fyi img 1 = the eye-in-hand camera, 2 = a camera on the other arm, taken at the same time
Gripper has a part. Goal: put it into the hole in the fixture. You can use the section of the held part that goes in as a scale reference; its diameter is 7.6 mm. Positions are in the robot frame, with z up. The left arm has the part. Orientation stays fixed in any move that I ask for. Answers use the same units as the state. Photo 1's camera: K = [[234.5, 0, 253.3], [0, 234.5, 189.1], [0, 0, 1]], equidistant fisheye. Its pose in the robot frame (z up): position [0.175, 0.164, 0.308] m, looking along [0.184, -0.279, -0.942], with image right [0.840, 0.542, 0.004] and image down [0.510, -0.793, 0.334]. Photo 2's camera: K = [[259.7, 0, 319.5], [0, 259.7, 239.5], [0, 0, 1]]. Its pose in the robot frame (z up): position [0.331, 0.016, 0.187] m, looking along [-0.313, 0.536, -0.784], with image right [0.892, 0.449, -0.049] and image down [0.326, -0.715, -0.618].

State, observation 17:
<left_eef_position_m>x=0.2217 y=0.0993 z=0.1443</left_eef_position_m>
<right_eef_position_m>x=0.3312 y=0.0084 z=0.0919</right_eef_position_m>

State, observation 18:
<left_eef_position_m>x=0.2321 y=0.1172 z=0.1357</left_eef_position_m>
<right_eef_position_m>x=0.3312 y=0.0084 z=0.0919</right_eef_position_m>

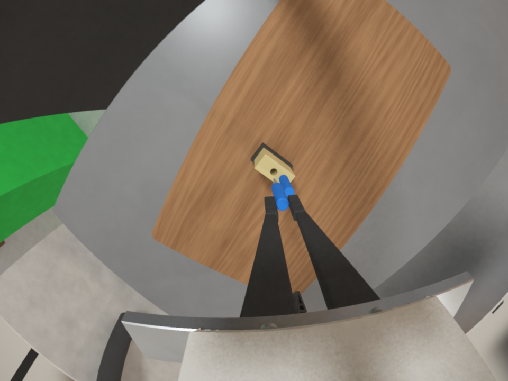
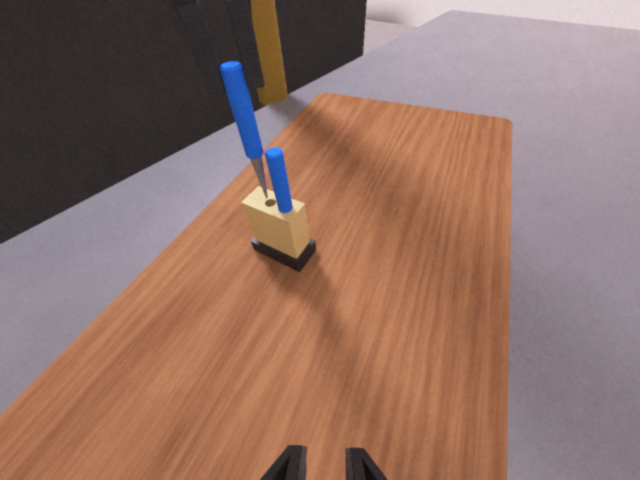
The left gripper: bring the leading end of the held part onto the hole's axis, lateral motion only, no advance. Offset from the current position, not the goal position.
x=-0.0024 y=0.0044 z=0.0000
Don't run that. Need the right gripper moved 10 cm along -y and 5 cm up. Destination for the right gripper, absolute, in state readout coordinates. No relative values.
x=0.3312 y=-0.0916 z=0.1419
